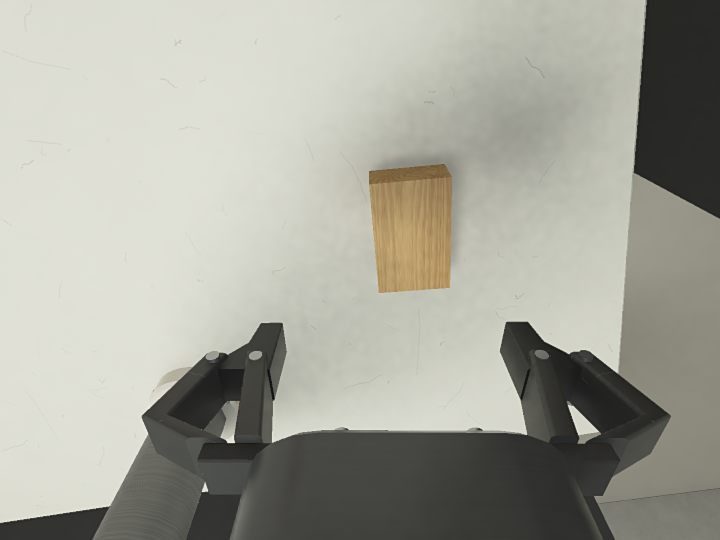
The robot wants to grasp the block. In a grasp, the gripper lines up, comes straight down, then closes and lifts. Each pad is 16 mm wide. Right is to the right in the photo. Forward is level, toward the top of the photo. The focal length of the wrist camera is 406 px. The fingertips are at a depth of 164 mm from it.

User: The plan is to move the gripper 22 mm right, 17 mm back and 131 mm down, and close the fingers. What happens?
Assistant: It's held firmly, and lifts cleanly.

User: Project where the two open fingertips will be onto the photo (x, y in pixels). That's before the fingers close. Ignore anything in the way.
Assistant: (350, 235) and (475, 233)

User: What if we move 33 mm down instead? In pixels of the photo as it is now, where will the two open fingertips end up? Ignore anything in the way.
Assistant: (296, 293) and (482, 292)

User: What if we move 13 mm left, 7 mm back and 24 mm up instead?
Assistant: (239, 396) and (481, 396)

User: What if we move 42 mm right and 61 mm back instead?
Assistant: (382, 435) and (566, 435)

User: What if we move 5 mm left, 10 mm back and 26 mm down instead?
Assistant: (286, 318) and (472, 318)
